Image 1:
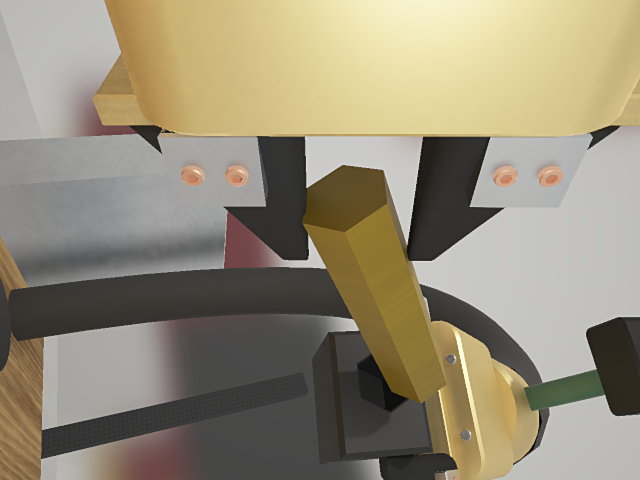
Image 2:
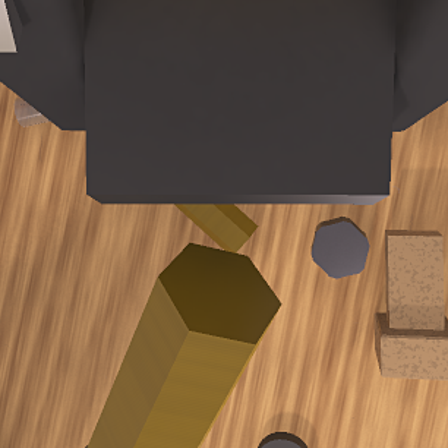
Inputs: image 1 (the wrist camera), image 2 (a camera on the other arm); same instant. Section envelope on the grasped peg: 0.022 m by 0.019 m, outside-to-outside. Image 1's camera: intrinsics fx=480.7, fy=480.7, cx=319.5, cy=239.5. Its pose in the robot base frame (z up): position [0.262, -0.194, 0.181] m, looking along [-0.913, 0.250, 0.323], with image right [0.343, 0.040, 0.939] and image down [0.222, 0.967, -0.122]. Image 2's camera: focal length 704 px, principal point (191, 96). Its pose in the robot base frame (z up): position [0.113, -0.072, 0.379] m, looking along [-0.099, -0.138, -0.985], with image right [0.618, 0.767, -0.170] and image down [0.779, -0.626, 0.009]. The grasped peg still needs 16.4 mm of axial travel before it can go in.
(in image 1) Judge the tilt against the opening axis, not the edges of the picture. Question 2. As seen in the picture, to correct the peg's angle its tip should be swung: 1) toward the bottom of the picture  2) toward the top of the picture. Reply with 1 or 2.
2
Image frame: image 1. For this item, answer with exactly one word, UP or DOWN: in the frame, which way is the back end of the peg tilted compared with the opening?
UP
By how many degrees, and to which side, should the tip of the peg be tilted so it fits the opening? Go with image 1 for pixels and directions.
27.0° to the left
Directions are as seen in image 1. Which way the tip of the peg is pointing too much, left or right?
It points too much to the right.
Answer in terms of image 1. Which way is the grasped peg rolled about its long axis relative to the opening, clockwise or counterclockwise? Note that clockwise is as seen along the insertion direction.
Clockwise
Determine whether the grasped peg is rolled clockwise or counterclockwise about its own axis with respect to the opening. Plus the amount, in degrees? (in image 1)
Clockwise, 4.0°
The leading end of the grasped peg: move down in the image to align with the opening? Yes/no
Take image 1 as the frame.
No
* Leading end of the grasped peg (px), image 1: (416, 373)
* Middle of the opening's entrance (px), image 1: (386, 378)
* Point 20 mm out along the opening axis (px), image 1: (401, 367)
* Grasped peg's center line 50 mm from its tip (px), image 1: (384, 294)
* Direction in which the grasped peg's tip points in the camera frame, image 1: [0.32, 0.64, 0.70]
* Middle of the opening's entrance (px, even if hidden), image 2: (211, 185)
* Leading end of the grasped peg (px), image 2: (220, 290)
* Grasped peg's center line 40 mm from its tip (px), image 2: (155, 424)
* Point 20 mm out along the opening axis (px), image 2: (210, 296)
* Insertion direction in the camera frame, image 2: [0.00, -0.99, -0.11]
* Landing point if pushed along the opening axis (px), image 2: (221, 194)
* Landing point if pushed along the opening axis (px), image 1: (403, 381)
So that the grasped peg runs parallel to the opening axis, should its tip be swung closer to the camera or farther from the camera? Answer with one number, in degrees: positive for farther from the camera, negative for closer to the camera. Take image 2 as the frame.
26.2
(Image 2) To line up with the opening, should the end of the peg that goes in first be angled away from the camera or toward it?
away
